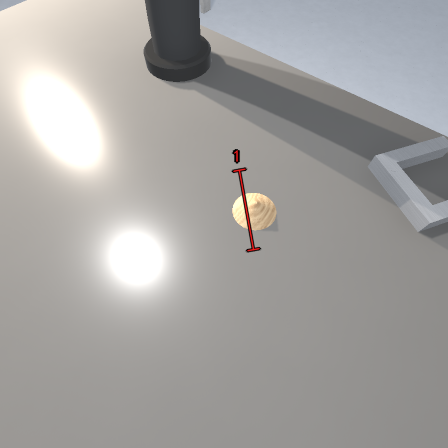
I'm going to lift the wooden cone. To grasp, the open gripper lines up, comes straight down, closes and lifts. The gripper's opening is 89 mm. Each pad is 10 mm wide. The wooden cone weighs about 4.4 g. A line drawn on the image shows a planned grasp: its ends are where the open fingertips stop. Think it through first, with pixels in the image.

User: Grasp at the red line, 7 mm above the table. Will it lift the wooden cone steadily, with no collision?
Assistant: Open fingertips: (239, 170) and (253, 249)
Way in: clear.
The fingers overlap it by 6 mm from their tips.
They meet a corner or a slope.
That's too steep for friction to hold.
Answer: No.
